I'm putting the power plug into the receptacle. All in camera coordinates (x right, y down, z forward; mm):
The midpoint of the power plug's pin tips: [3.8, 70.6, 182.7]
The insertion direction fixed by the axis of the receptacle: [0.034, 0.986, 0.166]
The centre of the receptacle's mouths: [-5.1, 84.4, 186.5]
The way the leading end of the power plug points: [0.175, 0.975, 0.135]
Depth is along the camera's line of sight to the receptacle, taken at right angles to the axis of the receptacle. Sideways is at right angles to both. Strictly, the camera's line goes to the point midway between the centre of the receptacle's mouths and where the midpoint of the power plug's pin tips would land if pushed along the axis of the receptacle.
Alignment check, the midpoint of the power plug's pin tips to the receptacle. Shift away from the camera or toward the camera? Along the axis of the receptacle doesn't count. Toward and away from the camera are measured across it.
Away
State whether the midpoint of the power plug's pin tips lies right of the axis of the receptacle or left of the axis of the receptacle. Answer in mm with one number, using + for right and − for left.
9.3
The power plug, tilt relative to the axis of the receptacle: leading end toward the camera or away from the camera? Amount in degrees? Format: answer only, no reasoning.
Toward, 2°
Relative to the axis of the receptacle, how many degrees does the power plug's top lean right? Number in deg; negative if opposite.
-8
